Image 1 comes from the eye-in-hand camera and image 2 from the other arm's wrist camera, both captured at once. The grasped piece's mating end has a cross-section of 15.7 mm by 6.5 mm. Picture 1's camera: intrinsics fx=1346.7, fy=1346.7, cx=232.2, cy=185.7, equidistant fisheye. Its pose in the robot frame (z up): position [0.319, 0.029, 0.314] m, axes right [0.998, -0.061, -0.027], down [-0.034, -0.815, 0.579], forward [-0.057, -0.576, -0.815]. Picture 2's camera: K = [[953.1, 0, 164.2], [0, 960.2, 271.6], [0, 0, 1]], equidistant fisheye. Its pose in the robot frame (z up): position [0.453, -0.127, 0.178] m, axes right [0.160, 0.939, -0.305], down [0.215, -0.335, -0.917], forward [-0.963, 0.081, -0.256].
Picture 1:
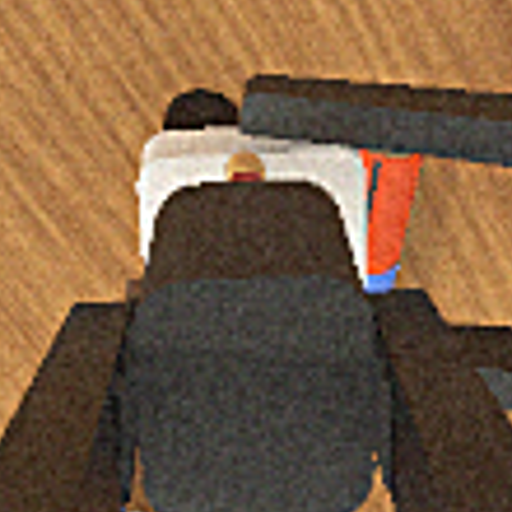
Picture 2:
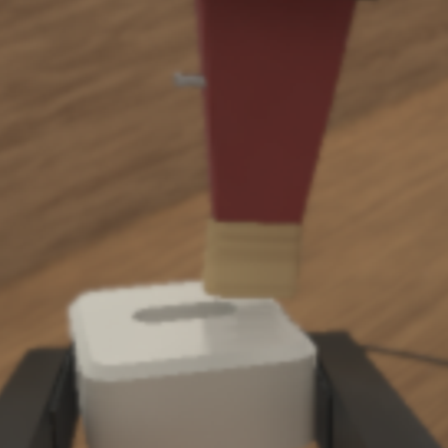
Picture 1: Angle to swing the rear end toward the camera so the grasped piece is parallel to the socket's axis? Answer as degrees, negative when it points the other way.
-7
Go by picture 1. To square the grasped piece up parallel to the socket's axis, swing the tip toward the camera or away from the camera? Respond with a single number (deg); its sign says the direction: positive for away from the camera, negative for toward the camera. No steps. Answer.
-7
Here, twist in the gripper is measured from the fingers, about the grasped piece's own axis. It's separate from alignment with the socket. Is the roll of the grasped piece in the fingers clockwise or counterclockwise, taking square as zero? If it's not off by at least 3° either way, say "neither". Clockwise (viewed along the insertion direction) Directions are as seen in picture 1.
neither
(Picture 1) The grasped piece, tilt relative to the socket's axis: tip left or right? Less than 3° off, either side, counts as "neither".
neither
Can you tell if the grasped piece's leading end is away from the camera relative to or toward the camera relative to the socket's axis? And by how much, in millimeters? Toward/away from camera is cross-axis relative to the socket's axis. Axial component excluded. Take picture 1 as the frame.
11 mm toward
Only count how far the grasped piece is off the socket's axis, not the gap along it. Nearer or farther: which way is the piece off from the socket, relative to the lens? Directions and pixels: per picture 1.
Nearer
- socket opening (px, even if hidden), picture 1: (243, 248)
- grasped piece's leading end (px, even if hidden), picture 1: (246, 195)
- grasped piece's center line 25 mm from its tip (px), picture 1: (248, 236)
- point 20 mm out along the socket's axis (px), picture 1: (245, 299)
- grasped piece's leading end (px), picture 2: (249, 293)
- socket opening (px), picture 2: (185, 311)
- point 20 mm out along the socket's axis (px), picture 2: (178, 188)
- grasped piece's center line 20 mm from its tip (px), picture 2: (260, 169)
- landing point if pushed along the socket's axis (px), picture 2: (250, 306)
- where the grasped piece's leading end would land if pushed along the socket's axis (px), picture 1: (246, 191)
